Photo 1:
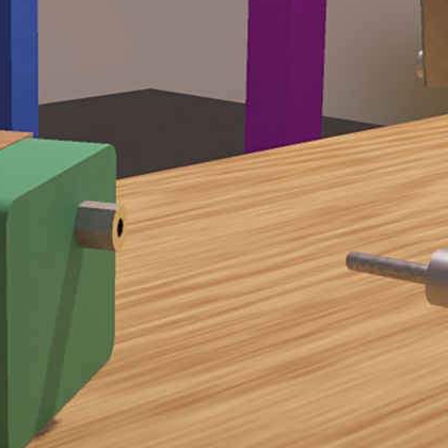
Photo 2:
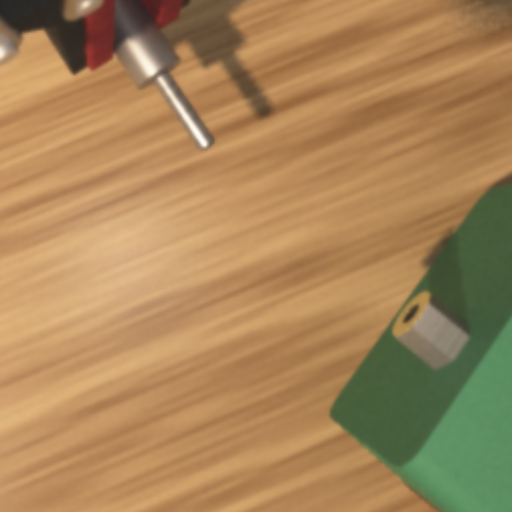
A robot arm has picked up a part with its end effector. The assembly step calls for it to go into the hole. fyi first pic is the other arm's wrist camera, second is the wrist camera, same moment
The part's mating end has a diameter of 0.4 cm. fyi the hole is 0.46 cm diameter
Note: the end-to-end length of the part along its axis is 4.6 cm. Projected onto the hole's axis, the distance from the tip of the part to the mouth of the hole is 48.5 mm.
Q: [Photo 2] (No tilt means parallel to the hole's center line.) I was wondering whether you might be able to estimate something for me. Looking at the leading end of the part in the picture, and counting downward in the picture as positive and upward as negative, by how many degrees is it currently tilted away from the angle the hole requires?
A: +17°

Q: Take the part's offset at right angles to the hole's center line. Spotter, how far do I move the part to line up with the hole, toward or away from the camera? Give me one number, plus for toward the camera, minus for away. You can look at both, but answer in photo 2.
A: +2 mm

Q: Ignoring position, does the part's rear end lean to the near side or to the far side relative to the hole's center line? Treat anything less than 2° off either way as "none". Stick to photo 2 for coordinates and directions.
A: far side

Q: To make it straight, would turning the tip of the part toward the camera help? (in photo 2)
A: No

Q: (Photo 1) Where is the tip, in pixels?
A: (348, 259)

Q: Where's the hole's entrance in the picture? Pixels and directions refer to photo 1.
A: (120, 227)

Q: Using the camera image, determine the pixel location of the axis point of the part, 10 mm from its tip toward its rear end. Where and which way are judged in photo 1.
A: (396, 269)

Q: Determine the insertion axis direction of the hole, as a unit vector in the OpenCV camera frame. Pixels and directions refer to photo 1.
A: [-0.89, -0.07, 0.44]

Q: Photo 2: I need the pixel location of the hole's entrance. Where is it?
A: (411, 313)

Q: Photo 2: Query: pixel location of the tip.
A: (208, 147)

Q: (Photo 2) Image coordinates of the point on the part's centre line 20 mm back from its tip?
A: (154, 67)

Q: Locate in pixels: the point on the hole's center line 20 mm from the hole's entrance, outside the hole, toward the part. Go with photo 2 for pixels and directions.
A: (324, 242)

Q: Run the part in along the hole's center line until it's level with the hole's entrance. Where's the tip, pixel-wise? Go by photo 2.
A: (409, 311)

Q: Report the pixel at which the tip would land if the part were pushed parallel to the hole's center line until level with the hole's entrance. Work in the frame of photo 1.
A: (119, 235)

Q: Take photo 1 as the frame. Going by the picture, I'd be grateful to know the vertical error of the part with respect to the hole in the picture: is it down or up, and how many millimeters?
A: Down, 2 mm

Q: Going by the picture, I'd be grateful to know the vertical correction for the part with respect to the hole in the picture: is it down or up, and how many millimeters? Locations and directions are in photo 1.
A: Up, 2 mm
